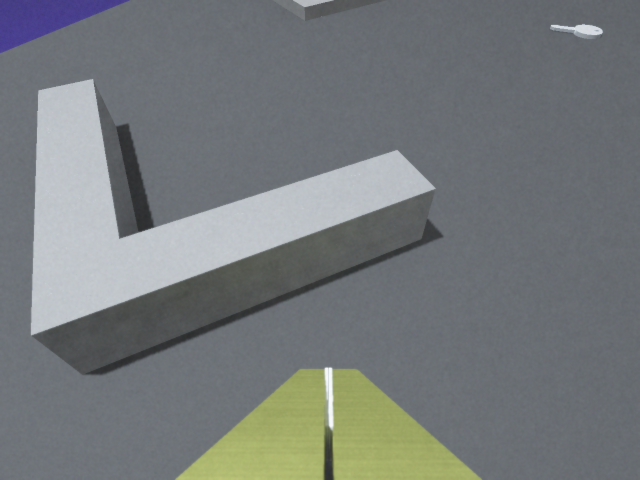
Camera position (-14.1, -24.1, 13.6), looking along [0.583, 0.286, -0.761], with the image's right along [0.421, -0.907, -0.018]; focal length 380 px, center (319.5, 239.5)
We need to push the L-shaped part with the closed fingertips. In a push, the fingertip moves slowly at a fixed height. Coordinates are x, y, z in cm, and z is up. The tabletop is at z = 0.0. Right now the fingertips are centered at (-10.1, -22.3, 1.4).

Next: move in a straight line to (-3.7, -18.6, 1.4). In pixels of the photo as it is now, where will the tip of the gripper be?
(312, 217)

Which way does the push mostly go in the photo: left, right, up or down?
up

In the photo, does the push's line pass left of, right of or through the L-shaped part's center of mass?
Right of it

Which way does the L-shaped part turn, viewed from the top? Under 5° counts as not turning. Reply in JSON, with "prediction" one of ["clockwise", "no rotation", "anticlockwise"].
{"prediction": "anticlockwise"}

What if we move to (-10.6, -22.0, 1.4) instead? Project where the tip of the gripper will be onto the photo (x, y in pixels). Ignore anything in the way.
(314, 393)

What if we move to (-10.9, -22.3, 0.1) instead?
(318, 420)
